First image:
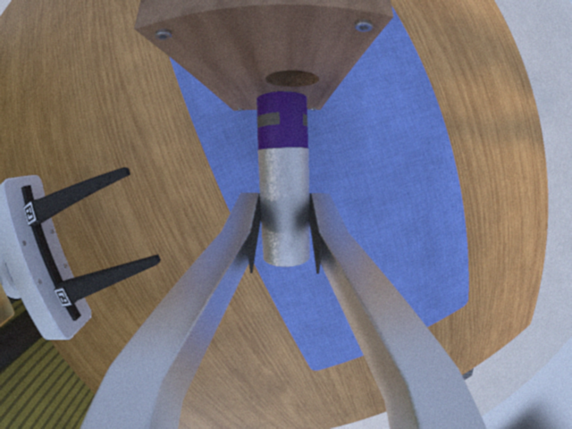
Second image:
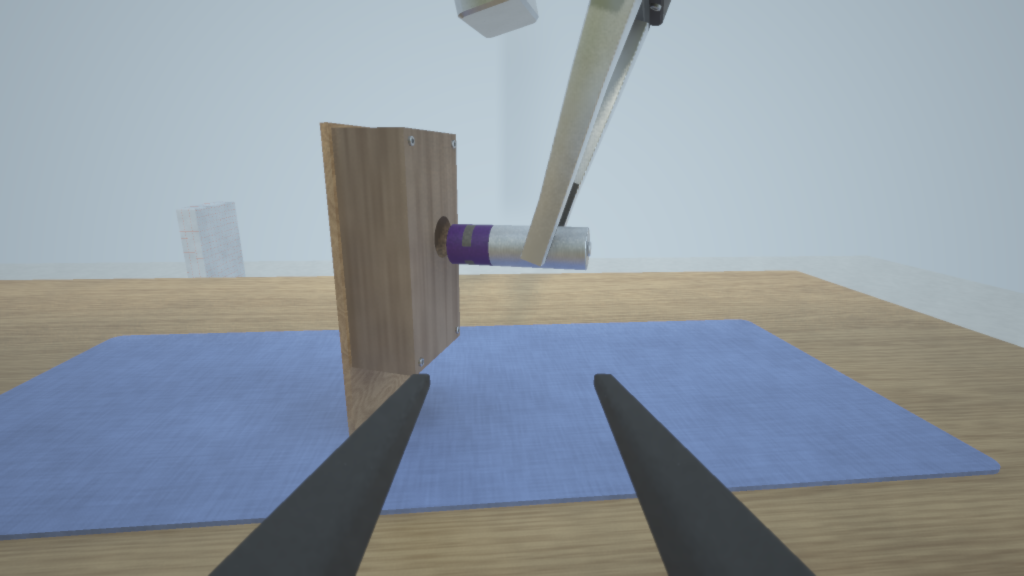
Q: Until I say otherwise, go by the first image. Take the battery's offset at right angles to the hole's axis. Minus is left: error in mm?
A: -4.4 mm
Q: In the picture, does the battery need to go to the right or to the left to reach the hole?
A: It needs to go to the right.
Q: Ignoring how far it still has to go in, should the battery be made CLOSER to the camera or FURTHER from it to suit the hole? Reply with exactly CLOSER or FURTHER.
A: CLOSER
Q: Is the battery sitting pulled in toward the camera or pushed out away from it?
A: Pushed out away from the camera, 2.5 mm.
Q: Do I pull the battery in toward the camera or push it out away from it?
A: Pull it in toward the camera, 2.5 mm.
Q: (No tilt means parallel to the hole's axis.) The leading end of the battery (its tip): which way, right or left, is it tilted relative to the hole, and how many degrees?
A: Left, 2°
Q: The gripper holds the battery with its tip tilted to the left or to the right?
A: The tip is tilted to the left.
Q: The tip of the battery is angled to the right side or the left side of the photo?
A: It is angled to the left side.
